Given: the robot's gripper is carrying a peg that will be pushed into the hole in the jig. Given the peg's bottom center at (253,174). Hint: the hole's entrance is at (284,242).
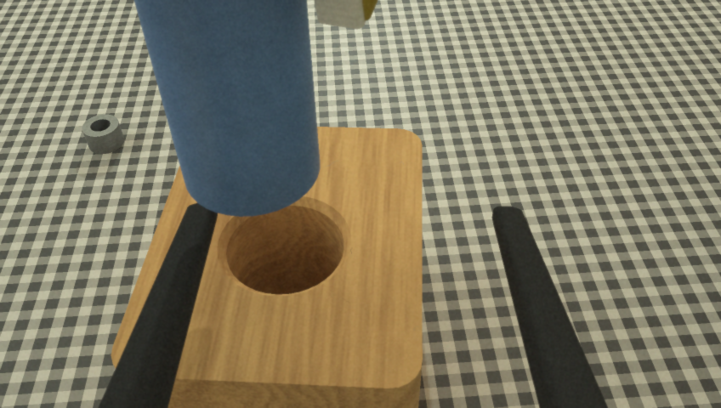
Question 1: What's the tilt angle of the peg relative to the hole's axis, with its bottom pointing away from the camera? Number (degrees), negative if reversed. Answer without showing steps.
0

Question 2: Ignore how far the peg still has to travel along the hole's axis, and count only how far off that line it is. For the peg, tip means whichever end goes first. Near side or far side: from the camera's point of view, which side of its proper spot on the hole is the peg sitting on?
Near side

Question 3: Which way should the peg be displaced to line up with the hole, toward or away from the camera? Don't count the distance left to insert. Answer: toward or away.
away
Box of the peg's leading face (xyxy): [195, 137, 311, 216]
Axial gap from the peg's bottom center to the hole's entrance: 29.9 mm
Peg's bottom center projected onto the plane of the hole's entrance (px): (269,262)
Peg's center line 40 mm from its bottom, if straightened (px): (224,8)
